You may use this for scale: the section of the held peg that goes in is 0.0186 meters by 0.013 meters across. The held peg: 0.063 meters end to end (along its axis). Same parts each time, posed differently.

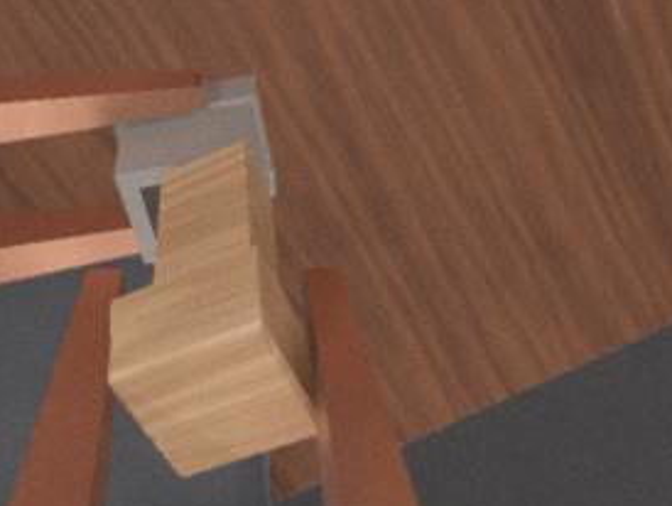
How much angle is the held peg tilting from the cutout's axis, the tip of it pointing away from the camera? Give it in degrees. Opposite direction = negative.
0
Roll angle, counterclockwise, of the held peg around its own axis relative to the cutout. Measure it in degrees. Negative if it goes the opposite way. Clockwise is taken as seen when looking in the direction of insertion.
13
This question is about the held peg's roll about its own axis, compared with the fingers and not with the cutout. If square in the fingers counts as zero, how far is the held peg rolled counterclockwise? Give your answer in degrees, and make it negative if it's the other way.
26
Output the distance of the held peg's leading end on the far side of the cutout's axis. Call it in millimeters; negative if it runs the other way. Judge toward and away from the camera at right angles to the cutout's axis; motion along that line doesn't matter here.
-8.5
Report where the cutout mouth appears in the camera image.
(196, 209)
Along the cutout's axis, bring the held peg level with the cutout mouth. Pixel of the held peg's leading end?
(216, 175)
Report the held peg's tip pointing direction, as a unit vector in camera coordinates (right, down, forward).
[-0.02, -0.65, 0.76]

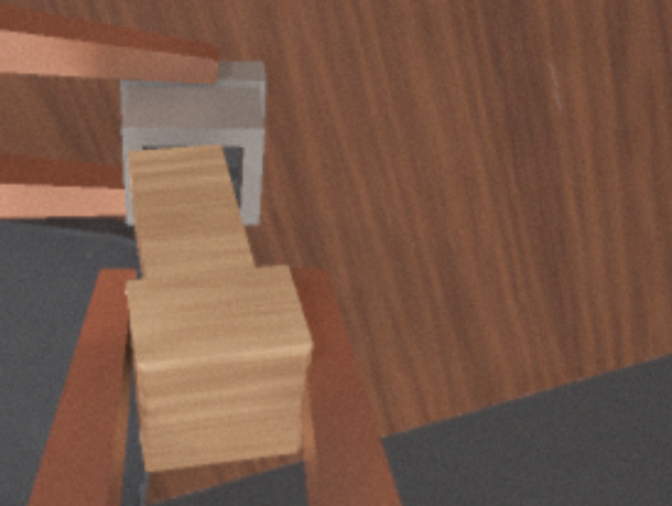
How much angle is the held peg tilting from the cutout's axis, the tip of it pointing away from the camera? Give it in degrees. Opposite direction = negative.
-5
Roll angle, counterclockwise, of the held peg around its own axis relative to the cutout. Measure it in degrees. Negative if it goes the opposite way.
1
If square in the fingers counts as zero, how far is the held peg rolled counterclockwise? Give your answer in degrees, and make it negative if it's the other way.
0
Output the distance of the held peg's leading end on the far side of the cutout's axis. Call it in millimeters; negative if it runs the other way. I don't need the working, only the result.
-5.3
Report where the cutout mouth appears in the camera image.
(193, 178)
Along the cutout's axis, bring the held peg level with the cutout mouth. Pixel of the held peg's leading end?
(175, 156)
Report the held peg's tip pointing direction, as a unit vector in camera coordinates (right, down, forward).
[-0.17, -0.69, 0.71]

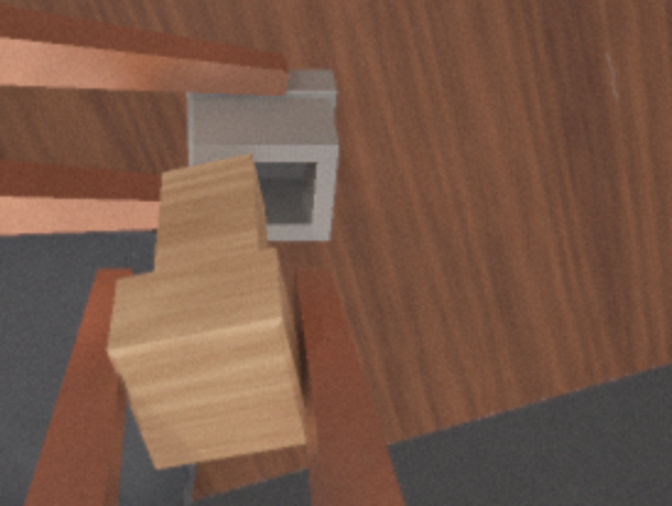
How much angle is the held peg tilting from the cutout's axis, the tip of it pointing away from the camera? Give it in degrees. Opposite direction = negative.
3
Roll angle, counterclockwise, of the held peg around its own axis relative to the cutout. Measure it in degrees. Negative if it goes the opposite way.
14
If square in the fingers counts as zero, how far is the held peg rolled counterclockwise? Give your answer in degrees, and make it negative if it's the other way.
14
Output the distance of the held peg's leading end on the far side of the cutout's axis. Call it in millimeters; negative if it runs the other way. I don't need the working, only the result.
-2.0
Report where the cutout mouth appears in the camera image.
(263, 194)
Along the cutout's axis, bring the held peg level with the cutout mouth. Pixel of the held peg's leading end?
(214, 188)
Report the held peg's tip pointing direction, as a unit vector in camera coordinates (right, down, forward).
[-0.02, -0.61, 0.79]

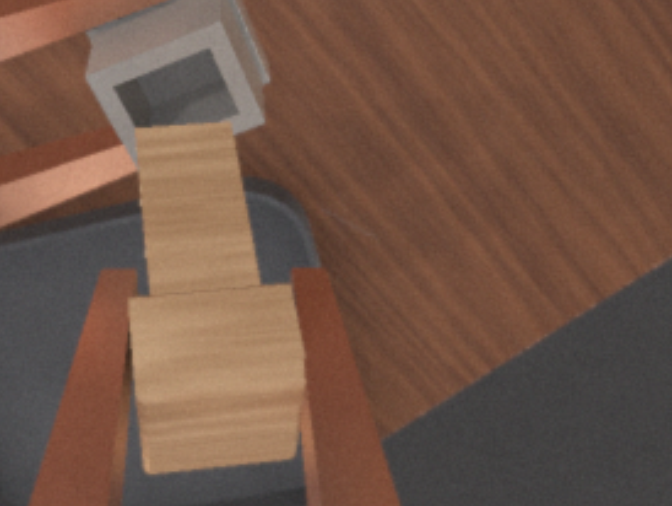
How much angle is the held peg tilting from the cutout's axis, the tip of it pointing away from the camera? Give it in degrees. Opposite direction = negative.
-14
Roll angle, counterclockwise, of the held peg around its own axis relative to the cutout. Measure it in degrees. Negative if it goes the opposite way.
-23
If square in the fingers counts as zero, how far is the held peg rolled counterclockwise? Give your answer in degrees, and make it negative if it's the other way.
-1
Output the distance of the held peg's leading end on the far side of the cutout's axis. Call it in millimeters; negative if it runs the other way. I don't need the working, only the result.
5.3
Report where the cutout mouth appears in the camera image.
(177, 100)
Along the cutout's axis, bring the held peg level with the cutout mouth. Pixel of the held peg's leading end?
(184, 124)
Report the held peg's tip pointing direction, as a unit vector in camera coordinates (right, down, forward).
[-0.13, -0.81, 0.57]

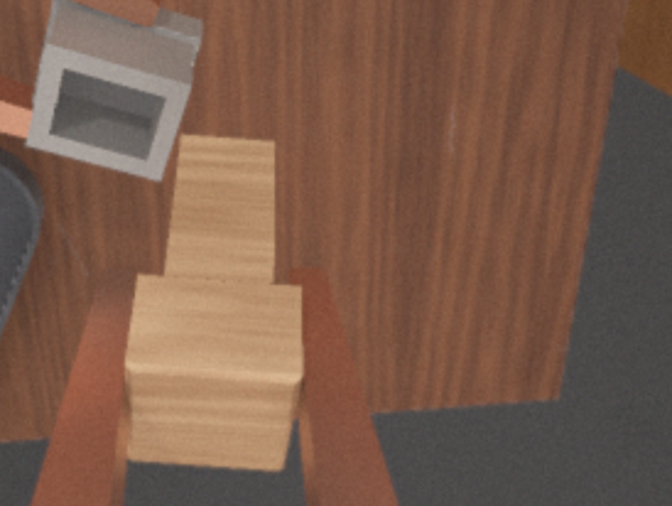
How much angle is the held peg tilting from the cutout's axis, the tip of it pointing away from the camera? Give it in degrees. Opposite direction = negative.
-8
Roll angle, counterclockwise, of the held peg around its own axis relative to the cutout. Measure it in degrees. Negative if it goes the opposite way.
14
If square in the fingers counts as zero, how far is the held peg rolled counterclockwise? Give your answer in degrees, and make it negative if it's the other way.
-3
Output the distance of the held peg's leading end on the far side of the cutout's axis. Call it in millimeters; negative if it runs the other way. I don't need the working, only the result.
2.9
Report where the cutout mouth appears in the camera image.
(106, 116)
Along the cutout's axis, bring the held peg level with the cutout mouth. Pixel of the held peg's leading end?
(225, 139)
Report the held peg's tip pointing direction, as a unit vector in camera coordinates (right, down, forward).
[0.04, -0.75, 0.66]

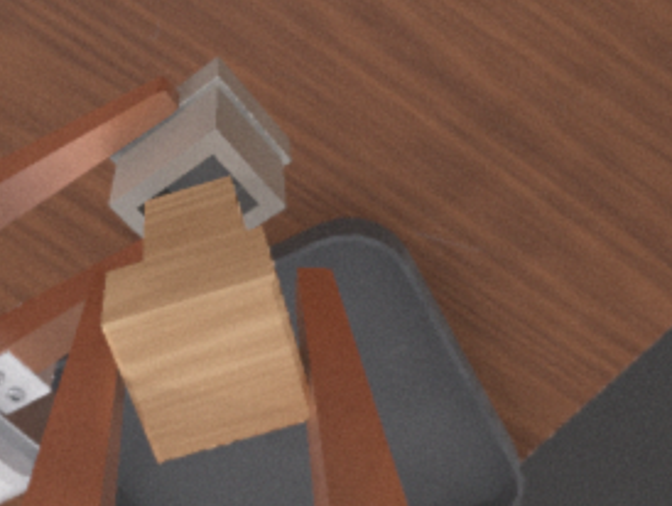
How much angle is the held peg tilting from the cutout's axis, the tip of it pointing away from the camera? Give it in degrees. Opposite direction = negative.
12
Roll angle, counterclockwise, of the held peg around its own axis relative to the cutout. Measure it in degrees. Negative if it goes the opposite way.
-23
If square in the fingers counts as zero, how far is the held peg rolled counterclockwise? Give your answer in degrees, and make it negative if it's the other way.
17
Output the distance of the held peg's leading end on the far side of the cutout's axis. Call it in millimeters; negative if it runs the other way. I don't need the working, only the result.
0.4
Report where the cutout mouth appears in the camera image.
(197, 206)
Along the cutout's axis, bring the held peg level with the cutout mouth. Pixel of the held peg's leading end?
(197, 208)
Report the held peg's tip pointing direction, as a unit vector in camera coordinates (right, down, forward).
[-0.07, -0.46, 0.88]

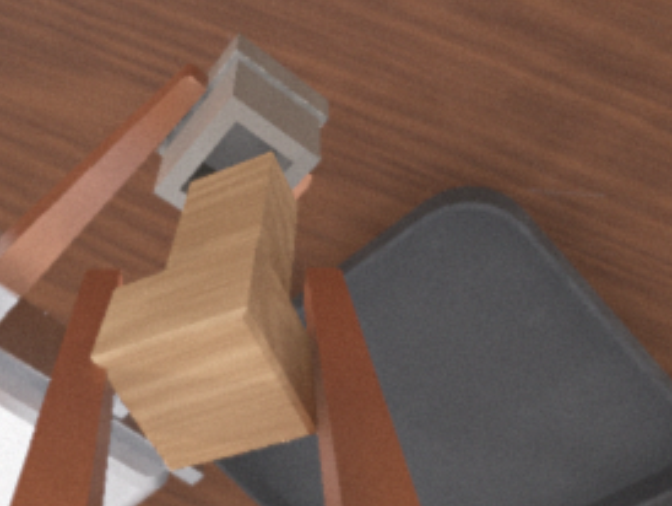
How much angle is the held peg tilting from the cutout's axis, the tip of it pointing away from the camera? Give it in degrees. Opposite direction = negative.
0
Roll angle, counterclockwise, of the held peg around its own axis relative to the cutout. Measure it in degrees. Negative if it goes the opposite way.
-27
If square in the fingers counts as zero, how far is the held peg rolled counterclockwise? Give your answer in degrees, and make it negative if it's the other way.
26
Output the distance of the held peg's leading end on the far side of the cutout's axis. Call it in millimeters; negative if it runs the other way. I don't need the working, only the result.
-2.7
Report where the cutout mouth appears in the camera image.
(235, 176)
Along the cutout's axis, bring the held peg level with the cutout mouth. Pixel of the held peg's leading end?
(247, 166)
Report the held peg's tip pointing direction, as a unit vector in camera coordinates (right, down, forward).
[0.11, -0.59, 0.80]
